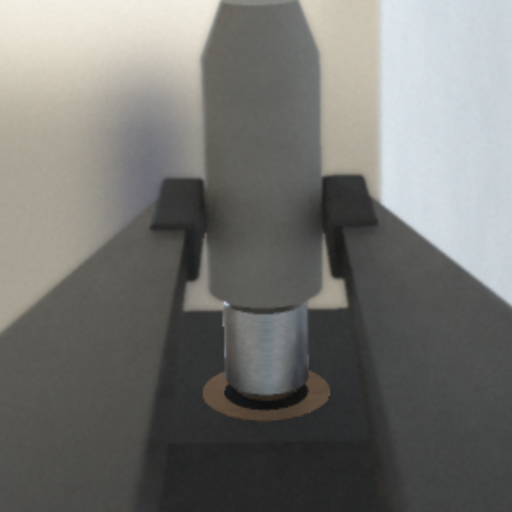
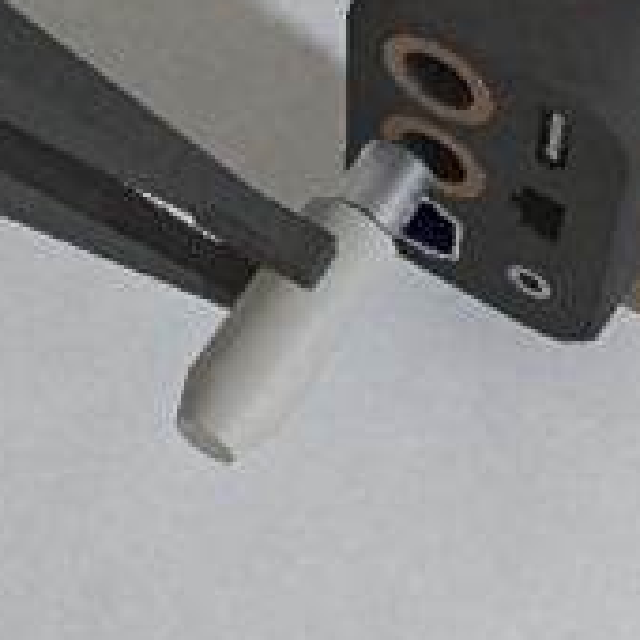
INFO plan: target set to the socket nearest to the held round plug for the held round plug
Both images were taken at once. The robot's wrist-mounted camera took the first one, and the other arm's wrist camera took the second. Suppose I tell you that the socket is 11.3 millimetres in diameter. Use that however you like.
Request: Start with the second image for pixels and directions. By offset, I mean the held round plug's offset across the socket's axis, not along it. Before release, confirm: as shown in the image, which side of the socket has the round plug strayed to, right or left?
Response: Left

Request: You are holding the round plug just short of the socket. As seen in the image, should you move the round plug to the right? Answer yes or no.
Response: Yes

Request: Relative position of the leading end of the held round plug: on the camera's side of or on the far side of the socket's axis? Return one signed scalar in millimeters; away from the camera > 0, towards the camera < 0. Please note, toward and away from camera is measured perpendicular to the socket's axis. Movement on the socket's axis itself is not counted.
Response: 1.0

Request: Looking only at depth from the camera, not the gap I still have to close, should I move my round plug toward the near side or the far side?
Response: Toward the near side.

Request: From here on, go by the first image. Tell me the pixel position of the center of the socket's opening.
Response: [266, 391]

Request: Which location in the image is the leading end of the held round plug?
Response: [267, 387]

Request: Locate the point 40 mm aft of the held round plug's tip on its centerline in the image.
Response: [260, 87]

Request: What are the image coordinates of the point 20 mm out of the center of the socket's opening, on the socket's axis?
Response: [263, 248]

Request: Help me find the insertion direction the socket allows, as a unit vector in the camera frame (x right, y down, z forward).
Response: [0.03, 0.98, 0.22]

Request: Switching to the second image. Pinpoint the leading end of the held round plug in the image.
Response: [405, 157]

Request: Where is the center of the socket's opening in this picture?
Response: [432, 156]

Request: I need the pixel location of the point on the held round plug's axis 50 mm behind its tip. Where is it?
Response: [208, 435]

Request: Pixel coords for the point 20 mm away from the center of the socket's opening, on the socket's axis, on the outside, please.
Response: [356, 264]

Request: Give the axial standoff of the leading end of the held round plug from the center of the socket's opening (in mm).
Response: 2.1 mm

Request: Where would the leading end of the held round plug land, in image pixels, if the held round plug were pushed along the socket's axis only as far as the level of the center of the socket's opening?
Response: [412, 146]

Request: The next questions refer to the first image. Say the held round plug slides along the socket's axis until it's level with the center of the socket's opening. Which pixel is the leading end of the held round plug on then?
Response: [267, 402]
